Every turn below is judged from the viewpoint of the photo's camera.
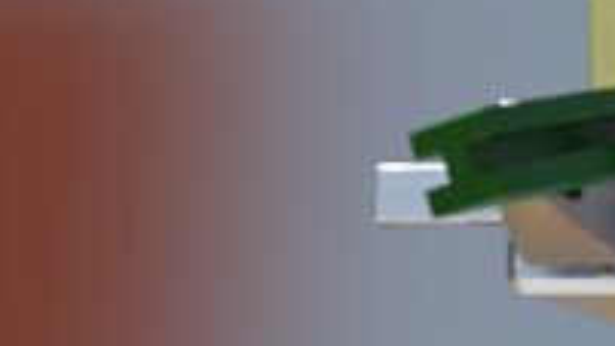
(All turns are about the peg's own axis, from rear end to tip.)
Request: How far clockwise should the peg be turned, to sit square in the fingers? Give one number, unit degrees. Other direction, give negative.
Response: 15
